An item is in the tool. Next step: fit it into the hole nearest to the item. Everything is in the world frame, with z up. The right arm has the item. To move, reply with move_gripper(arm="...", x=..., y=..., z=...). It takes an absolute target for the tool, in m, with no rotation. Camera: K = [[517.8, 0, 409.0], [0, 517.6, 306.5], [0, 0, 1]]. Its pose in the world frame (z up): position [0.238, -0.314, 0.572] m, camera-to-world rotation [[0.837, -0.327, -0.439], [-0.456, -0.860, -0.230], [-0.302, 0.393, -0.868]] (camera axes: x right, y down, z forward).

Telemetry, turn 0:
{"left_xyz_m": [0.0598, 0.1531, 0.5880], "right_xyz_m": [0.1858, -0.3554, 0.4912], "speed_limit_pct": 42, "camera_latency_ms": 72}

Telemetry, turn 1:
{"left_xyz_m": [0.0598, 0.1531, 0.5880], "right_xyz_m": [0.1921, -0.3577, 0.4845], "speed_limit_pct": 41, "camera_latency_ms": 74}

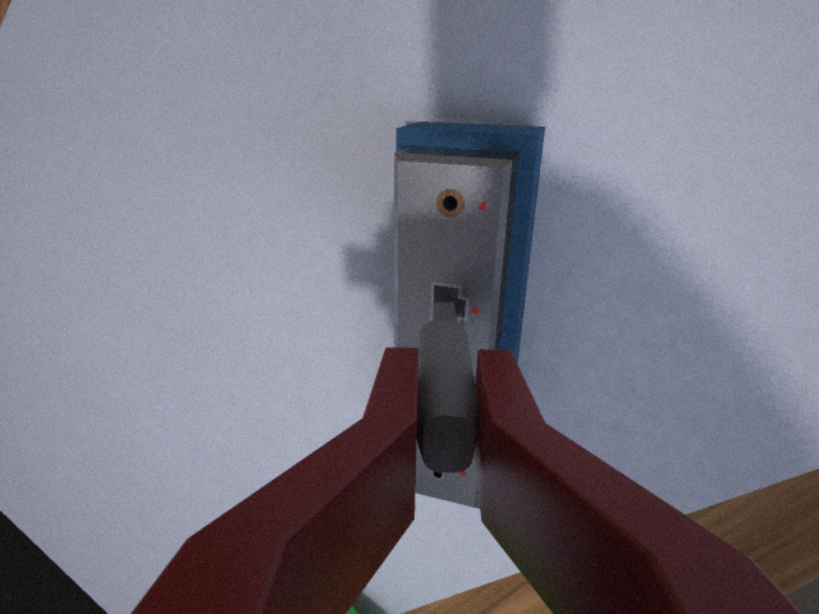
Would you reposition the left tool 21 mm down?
move_gripper(arm="left", x=0.0598, y=0.1531, z=0.5670)
